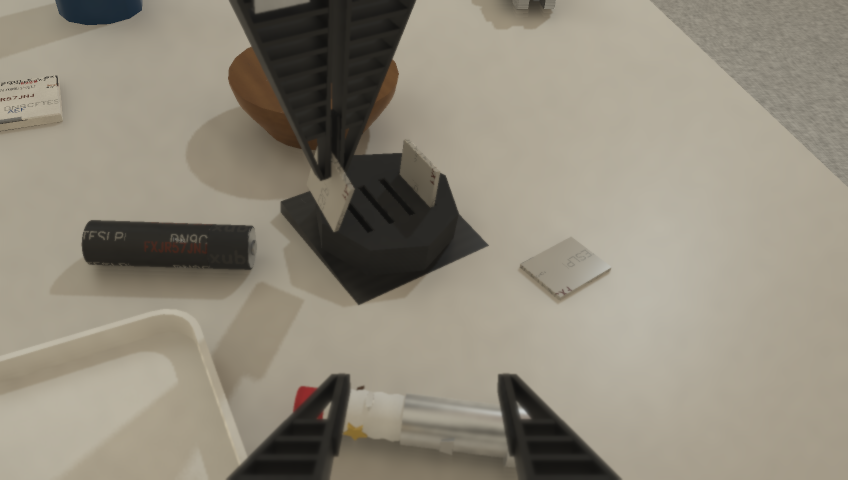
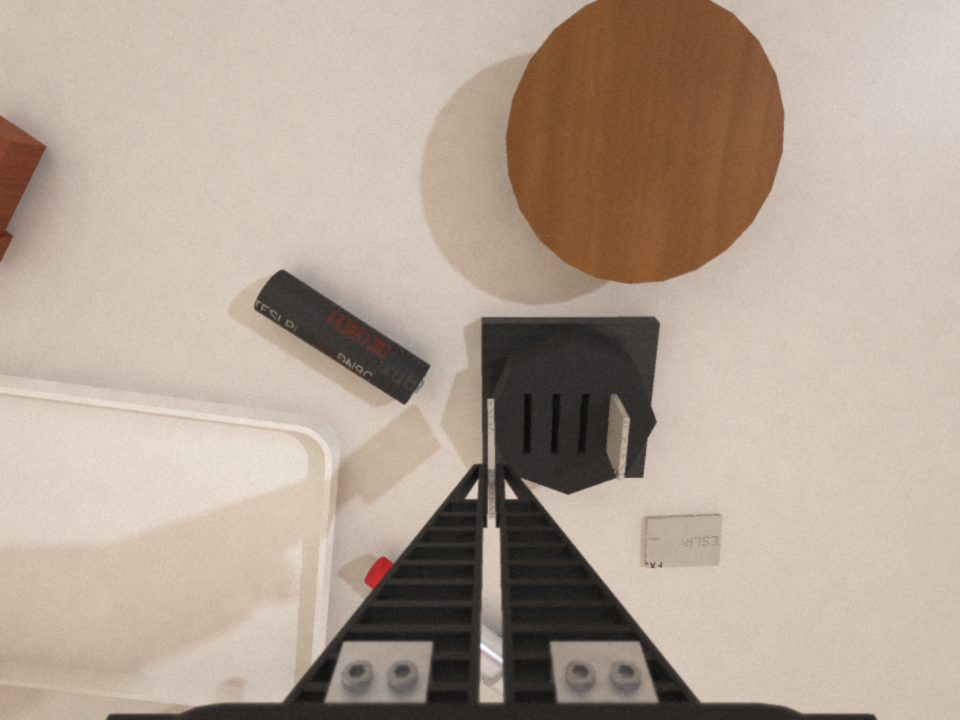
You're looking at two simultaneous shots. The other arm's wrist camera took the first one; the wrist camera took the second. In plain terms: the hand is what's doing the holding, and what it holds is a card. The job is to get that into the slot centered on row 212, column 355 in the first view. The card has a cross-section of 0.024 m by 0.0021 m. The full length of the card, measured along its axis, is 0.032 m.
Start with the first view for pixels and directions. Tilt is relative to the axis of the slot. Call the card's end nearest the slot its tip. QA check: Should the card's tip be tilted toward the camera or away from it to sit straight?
The tip should be tilted 14.5° toward the camera.

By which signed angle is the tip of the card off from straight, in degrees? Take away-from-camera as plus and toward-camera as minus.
+14.5°

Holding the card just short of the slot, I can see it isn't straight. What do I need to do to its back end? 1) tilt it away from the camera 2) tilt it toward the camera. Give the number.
1

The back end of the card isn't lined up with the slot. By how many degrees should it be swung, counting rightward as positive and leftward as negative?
-9.5°

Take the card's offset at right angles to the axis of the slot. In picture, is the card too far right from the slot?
No

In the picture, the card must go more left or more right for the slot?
More right

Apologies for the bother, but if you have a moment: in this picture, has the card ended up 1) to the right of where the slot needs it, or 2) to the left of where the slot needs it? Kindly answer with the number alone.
2

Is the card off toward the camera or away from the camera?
toward the camera

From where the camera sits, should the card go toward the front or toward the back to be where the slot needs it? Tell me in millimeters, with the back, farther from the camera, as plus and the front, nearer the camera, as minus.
+4.1 mm

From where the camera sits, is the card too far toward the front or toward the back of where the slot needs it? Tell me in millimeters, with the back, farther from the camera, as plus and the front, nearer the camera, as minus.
-4.1 mm
